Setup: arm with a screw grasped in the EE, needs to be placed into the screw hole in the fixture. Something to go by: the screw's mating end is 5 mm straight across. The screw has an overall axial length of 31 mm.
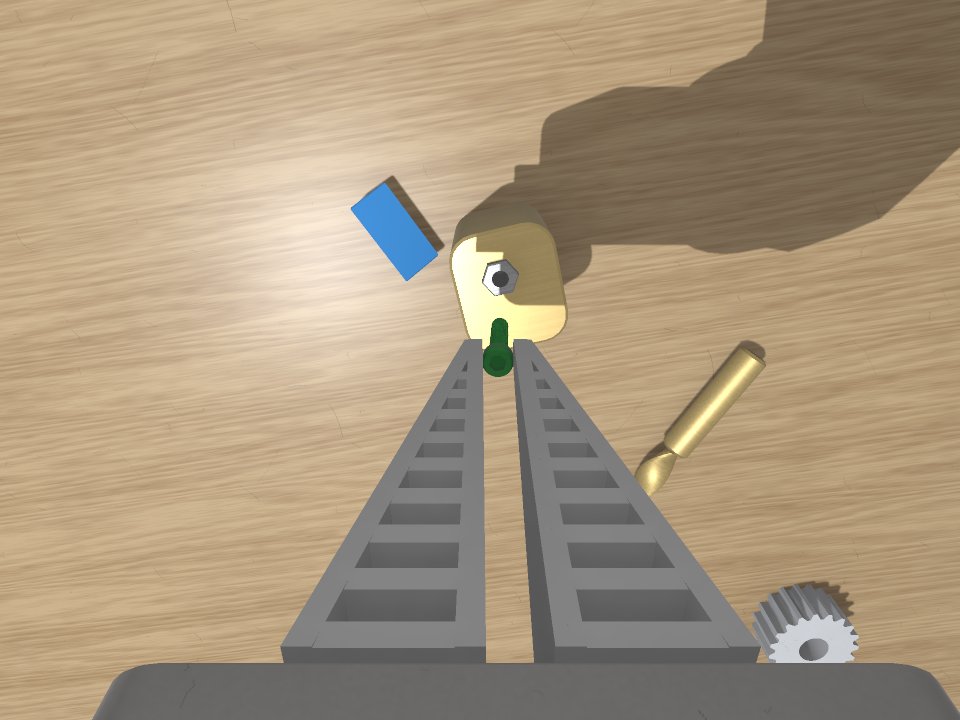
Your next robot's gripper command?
Tilt the screw's tail end 3° to the right, pivoting on its tip. Shift the screw 1.6 mm to the right and 8.3 mm toward the viewer. Then slide it straight in.
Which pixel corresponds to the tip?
(499, 325)
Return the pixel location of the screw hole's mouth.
(500, 279)
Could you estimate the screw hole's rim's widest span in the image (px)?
17
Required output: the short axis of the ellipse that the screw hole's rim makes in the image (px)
16
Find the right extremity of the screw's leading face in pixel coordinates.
(508, 324)
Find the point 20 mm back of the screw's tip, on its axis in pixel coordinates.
(498, 348)
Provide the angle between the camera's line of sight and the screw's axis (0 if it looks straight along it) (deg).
18
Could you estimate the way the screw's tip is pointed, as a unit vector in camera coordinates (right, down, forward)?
[0.05, -0.35, 0.93]
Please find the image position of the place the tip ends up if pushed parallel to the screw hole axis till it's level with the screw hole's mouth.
(497, 304)
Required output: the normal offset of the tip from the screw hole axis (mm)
8.4
